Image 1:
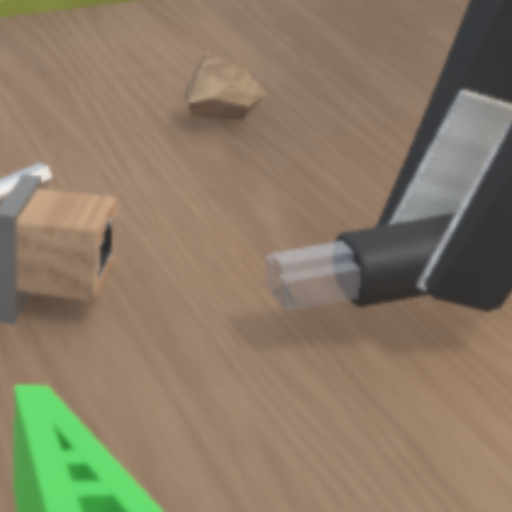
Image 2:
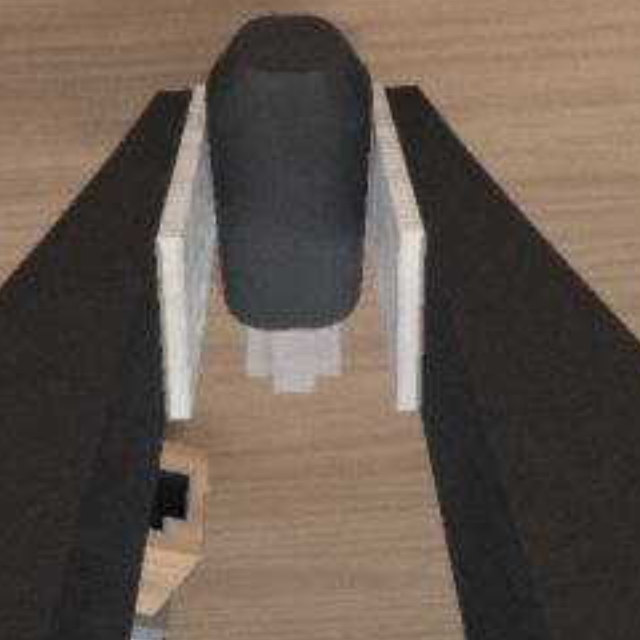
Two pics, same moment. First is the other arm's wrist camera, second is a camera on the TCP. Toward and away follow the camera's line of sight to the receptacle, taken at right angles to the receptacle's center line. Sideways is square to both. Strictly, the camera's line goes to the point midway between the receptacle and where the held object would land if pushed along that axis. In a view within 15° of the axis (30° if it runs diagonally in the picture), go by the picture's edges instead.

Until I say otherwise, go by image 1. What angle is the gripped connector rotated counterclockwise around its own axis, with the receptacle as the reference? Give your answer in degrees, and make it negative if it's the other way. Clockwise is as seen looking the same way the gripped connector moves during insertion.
1
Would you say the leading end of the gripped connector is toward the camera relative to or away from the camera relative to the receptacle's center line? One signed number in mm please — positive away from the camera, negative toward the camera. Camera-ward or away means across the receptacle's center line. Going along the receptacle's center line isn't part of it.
-4.8
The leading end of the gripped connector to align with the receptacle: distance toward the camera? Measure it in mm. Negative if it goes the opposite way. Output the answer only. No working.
-4.8
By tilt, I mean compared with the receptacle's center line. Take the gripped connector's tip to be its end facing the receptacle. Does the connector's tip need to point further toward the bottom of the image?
No
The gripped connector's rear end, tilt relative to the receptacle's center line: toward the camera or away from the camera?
Away
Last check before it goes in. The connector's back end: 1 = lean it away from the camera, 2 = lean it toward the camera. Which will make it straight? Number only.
2
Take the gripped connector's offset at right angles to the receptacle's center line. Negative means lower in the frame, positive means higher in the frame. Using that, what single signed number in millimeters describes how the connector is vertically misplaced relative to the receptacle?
-2.6 mm
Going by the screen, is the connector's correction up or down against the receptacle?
The correction is up on the screen.
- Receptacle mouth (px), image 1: x=105, y=249
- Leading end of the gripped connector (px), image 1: x=275, y=283
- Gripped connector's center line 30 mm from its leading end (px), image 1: x=420, y=257
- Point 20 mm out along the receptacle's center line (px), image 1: x=200, y=261
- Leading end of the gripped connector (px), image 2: x=293, y=353
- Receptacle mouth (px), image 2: x=148, y=489
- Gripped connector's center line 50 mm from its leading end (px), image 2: x=288, y=62
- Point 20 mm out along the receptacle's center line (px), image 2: x=203, y=412
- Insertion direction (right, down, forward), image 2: [-0.47, 0.73, 0.50]
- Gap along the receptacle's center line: 35.8 mm
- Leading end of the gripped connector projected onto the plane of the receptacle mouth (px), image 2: x=184, y=496
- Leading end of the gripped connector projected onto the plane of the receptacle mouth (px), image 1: x=100, y=261
